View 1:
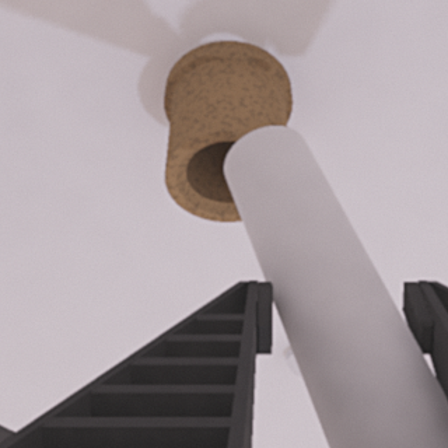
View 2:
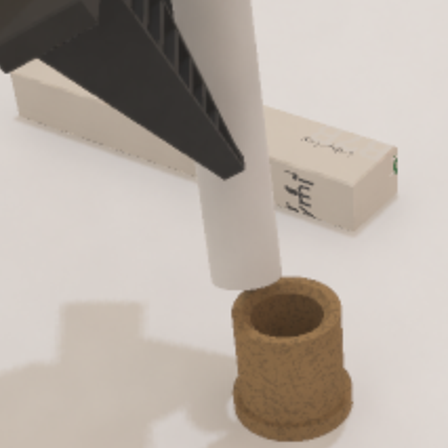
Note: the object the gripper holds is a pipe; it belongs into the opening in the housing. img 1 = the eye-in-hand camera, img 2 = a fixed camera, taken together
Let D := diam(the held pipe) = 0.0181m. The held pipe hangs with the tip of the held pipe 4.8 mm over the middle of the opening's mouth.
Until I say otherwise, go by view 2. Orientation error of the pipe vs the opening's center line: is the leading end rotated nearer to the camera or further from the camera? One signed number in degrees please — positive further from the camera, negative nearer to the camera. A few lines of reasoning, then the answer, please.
Leading end at [246, 276]
50 mm back along its center line: [221, 77]
If it were straight, that would be at [228, 97]
The difference has a component of 27.1 px further from the camera
At about 2.15 px/mm, that's 27.1 / 2.15 = 12.6 mm
Its rear end leans asin(12.6 / 50) = 15° that way, so its leading end points nearer to the camera
Answer: -15

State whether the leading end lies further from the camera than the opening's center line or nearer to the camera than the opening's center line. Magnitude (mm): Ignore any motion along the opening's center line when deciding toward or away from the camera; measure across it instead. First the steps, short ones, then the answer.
View 2: leading end at [246, 276], opening at [286, 309]
View 1: leading end at [266, 161], opening at [228, 179]
Let g be the gap along the axis, d the offset away from view 2's camera, and s the offset to the right in view 2
s ≈ -9.3 mm
In view 2 it looks 8.9 mm out along the axis: 0.8 g + 0.6 d + 0.01 s = 8.9
In view 1 it looks 7.8 mm across the axis (right is positive): 1.0 d + 0.07 s = 7.8
Solving: g = 4.9 mm, d = 8.5 mm
Answer: Further, 8.5 mm

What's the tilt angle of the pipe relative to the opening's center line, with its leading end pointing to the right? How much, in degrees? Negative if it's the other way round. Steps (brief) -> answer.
Leading end at [246, 276]
50 mm back along its center line: [221, 77]
If it were straight, that would be at [228, 97]
The difference has a component of 6.2 px to the left
At about 4.32 px/mm, that's 6.2 / 4.32 = 1.4 mm
Its rear end leans asin(1.4 / 50) = 2° that way, so its leading end points to the right
Answer: +2

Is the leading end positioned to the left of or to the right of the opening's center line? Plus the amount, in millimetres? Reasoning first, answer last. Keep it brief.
Leading end at [246, 276], opening at [286, 309]
Gap along the axis ≈ 4.8 mm
Pushed straight in, it lands at [248, 292]
Its miss has a component of 36.5 px to the left
Scale that way ≈ 3.93 px/mm
Offset = 36.5 / 3.93 = 9.3 mm
Answer: Left, 9.3 mm
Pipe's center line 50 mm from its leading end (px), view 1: [361, 366]
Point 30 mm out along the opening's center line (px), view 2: [278, 207]
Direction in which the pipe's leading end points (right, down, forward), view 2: [0.08, 0.85, 0.52]
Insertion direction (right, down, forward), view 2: [0.02, 0.70, 0.72]
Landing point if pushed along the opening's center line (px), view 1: [266, 145]
